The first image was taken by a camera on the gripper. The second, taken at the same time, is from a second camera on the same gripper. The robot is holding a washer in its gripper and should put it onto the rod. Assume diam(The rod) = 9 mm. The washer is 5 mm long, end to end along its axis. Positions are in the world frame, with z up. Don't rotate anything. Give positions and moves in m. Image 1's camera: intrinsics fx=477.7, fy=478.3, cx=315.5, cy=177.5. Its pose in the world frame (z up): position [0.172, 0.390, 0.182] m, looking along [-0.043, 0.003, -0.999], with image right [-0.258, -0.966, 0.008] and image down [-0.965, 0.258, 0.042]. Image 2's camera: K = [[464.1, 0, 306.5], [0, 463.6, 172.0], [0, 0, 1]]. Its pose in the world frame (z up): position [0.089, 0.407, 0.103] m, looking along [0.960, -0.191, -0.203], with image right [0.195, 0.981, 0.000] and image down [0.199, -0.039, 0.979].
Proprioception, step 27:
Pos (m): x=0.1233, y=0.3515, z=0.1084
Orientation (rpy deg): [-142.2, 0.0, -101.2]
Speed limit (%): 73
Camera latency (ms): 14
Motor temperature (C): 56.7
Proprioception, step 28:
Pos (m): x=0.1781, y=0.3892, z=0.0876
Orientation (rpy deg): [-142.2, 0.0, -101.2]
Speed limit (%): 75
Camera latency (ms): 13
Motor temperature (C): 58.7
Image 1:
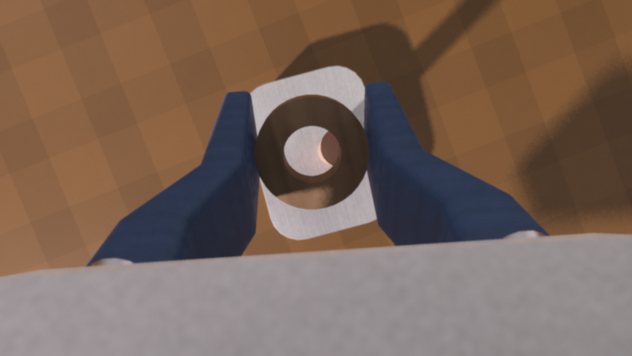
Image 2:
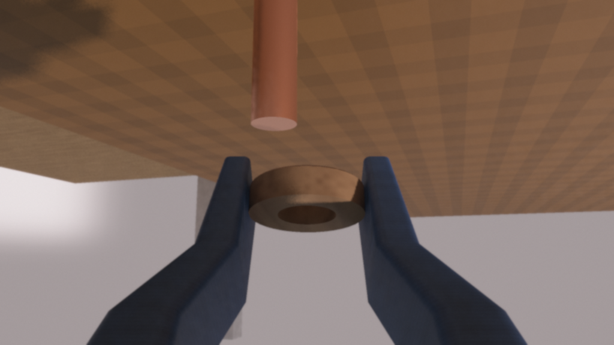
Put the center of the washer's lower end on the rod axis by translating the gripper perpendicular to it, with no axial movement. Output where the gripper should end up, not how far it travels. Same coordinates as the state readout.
x=0.1771, y=0.3828, z=0.0876
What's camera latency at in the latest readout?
13 ms
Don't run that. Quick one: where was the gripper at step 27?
x=0.1233, y=0.3515, z=0.1084
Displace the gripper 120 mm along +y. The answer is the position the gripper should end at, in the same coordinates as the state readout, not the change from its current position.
x=0.1781, y=0.5092, z=0.0876
